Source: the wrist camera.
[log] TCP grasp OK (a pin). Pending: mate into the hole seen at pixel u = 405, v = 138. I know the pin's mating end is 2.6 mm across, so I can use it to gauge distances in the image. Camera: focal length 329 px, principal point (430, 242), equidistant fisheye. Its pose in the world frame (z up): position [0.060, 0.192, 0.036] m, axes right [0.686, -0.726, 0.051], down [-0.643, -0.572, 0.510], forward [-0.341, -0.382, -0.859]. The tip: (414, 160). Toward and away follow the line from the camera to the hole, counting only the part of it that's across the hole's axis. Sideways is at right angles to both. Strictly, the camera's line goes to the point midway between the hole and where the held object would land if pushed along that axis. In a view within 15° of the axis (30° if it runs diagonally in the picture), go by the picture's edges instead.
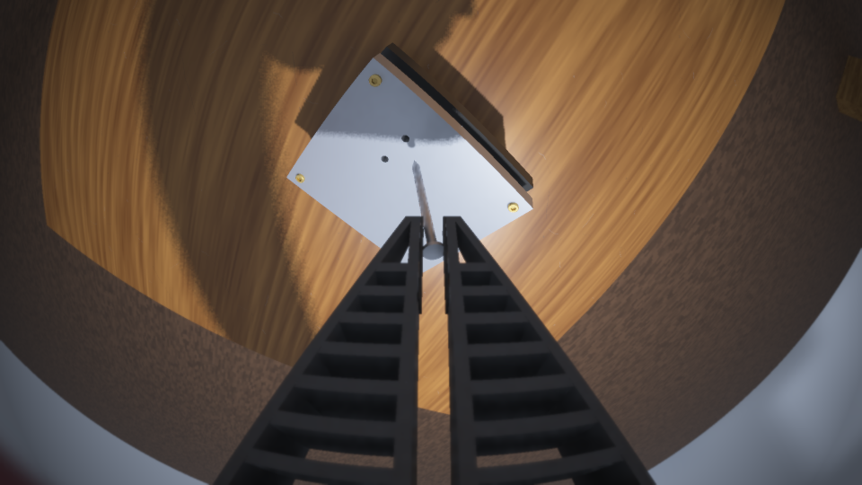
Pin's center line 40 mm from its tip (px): (433, 247)
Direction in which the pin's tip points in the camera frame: [-0.15, -0.72, 0.68]
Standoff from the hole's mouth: 7.3 mm
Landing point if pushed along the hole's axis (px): (419, 150)

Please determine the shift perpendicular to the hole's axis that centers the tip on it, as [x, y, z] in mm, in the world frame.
[-0.1, 6.5, 0.0]

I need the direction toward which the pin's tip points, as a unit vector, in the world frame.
[0.13, 0.26, -0.96]

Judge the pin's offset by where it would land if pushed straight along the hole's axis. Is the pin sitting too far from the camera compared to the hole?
Yes

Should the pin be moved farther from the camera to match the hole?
No

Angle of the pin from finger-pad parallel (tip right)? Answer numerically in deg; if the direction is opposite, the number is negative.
-9

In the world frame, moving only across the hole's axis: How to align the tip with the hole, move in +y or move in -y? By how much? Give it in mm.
+y, 6.5 mm

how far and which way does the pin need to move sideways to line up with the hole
6.2 mm left

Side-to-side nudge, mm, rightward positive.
-6.2 mm
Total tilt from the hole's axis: 20 deg
